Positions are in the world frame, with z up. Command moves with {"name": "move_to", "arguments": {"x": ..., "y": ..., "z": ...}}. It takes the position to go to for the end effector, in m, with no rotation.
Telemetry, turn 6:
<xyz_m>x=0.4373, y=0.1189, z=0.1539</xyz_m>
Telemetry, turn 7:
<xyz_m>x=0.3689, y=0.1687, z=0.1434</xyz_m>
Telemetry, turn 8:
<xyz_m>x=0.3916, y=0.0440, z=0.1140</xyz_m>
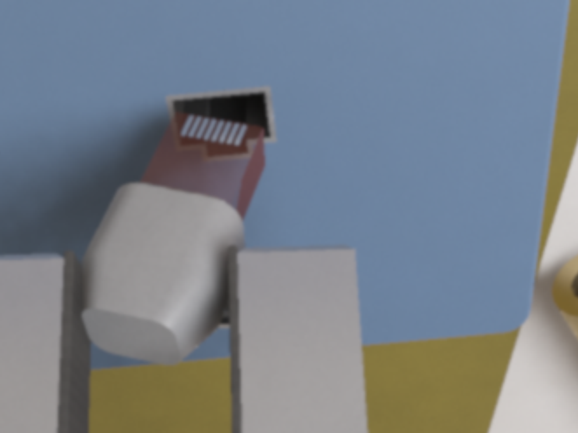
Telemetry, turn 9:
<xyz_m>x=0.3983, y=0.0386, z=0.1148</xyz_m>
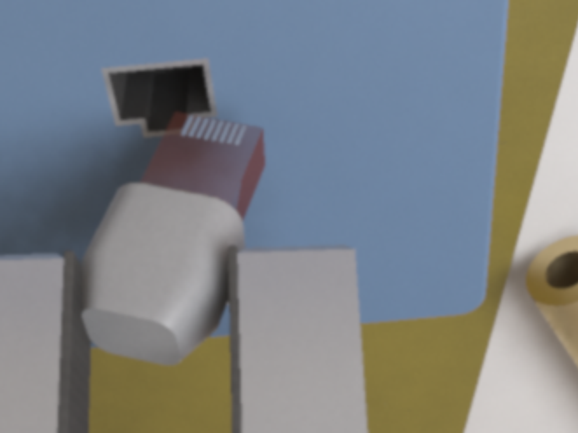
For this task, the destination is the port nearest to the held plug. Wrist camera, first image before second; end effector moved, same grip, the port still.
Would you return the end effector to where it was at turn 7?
{"name": "move_to", "arguments": {"x": 0.3689, "y": 0.1687, "z": 0.1434}}
